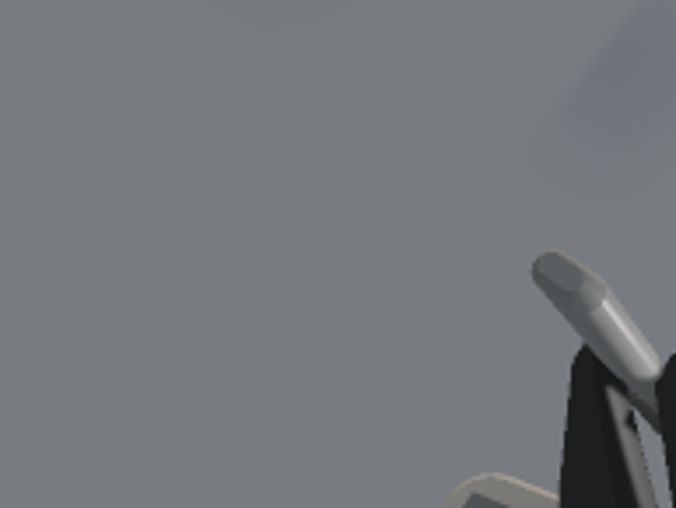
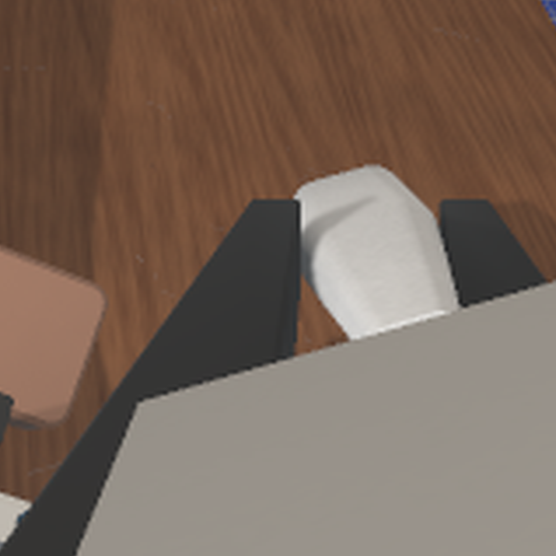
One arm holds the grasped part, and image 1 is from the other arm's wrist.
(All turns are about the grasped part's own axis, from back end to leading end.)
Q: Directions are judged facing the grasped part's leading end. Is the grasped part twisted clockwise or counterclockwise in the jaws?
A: clockwise
